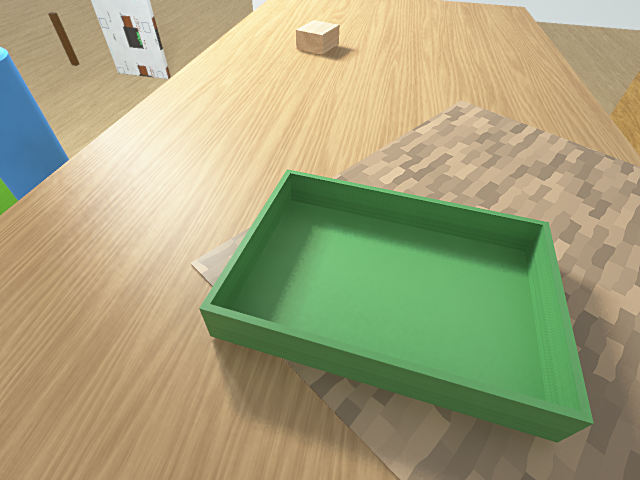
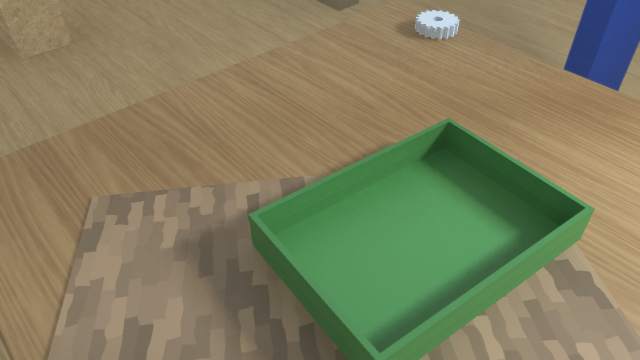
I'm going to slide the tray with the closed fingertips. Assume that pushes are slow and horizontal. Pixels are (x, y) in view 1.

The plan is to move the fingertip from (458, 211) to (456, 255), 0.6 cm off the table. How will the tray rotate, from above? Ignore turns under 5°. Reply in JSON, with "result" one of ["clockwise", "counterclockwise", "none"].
{"result": "clockwise"}
